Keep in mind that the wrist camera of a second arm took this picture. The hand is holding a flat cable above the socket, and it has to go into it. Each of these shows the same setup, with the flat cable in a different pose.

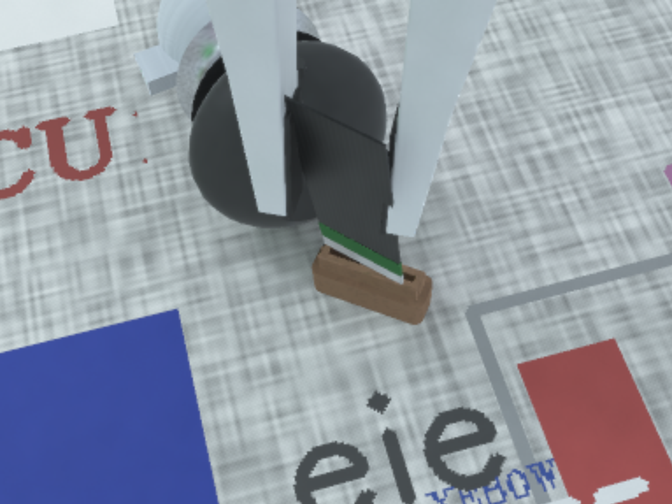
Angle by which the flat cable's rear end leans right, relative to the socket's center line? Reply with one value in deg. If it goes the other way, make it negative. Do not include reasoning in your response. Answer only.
-5
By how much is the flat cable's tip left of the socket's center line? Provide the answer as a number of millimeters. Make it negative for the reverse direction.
2
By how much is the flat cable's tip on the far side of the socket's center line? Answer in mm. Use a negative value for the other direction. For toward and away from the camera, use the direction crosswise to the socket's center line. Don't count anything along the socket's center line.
-4
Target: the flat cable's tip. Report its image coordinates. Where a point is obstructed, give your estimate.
(363, 262)

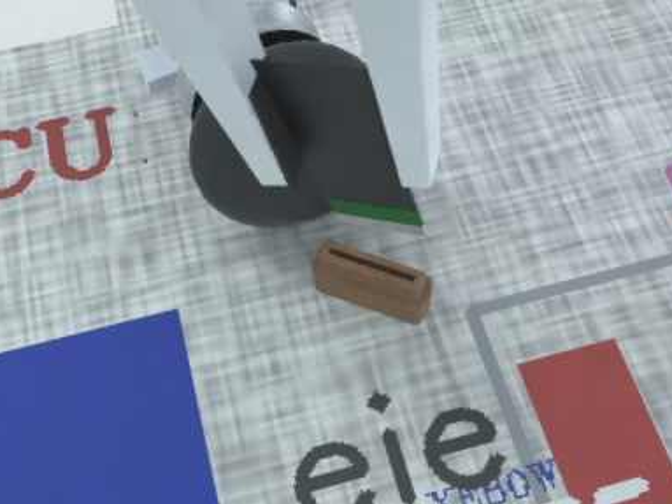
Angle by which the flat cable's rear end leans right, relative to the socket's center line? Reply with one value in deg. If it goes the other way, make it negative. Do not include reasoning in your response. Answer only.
-14
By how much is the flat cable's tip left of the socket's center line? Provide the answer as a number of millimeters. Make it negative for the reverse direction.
-3
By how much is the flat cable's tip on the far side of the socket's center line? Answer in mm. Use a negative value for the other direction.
1
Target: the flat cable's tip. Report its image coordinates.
(382, 227)

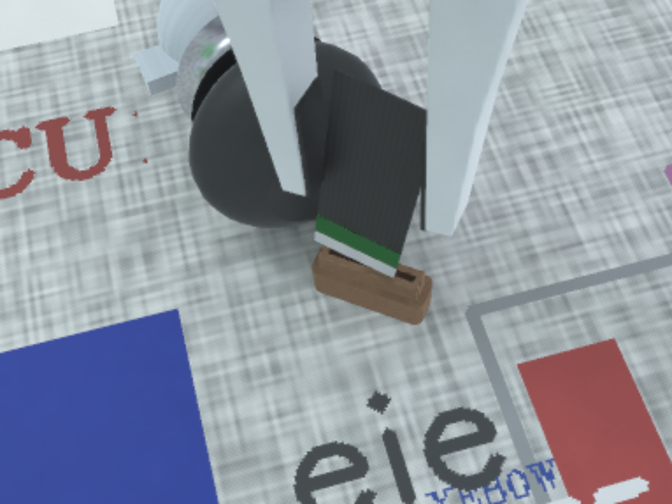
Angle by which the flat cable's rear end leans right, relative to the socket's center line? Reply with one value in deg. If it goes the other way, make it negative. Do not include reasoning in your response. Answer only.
9
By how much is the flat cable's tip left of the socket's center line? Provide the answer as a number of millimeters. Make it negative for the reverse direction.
4
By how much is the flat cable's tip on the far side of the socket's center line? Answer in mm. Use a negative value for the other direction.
1
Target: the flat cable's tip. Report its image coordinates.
(354, 257)

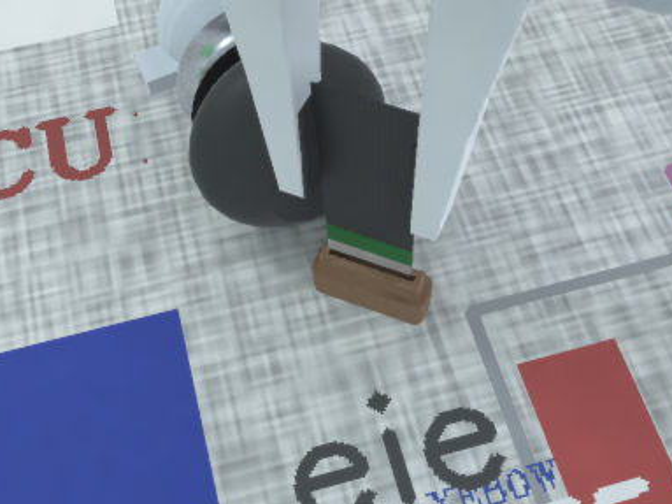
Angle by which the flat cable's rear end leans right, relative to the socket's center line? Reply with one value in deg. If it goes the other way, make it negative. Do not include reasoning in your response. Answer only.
0
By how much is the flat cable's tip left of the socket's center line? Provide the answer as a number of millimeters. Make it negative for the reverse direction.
0
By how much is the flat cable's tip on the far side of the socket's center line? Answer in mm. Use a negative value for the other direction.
0
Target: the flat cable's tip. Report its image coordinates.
(370, 260)
